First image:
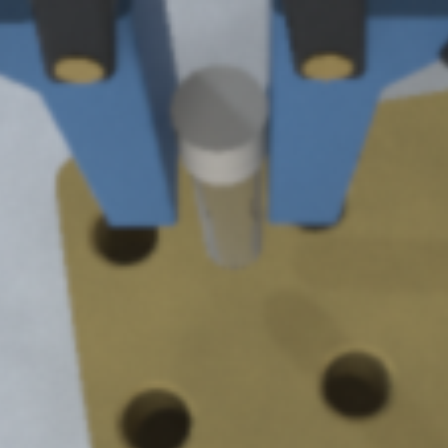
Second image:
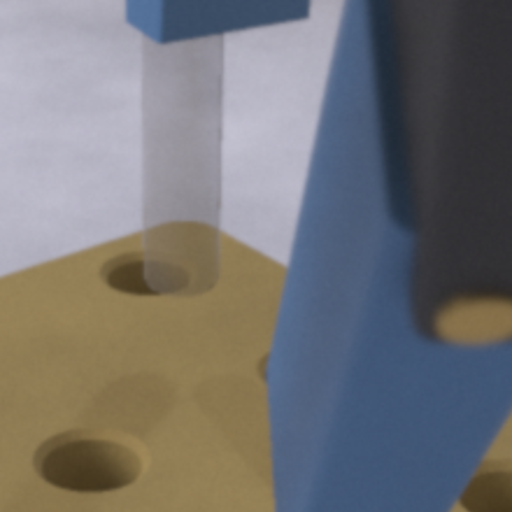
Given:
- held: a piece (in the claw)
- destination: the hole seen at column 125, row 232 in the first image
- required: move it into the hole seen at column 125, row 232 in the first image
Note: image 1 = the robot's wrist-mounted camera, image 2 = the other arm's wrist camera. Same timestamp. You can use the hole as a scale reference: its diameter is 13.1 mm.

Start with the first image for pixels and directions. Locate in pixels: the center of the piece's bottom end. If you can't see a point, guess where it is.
[234, 242]

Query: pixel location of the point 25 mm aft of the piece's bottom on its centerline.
[228, 192]

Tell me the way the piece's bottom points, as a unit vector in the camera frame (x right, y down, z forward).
[-0.01, 0.41, 0.91]

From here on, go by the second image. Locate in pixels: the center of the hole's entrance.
[148, 272]

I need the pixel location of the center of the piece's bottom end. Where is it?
[181, 281]

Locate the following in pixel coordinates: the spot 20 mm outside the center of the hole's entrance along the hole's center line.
[149, 152]

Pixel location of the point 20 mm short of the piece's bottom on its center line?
[182, 148]

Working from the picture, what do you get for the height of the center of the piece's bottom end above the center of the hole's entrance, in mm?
9.7

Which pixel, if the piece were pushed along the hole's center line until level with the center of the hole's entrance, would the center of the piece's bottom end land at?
[180, 341]

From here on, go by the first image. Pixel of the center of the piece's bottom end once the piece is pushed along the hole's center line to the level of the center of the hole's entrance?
[235, 259]

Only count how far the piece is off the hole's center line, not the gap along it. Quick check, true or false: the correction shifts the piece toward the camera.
False

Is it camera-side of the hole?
Yes.

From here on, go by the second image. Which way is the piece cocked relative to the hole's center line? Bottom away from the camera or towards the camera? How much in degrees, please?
0 deg

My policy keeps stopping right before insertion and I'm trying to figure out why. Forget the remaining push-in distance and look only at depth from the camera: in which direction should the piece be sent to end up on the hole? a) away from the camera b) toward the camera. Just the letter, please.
a

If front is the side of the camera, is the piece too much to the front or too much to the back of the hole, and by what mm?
Too much to the front, 21.9 mm.
